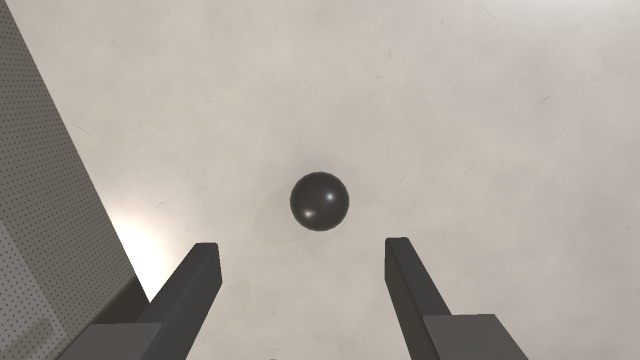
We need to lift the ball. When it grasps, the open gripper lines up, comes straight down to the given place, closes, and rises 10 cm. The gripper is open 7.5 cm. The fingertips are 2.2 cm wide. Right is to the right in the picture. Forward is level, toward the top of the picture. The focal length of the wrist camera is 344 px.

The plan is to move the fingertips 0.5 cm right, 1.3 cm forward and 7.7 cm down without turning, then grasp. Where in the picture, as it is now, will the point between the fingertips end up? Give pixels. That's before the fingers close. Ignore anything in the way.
[315, 184]

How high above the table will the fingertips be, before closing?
0.9 cm

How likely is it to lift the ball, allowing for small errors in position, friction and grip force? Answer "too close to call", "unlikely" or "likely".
likely
